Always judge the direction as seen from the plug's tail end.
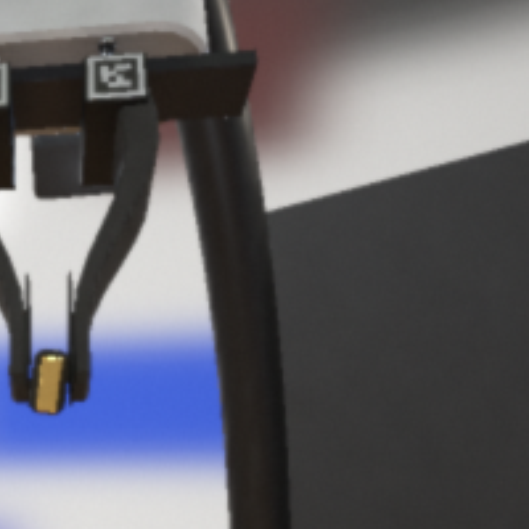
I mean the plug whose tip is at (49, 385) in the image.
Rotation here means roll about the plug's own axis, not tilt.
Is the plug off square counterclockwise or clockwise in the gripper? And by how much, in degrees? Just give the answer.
8 degrees counterclockwise
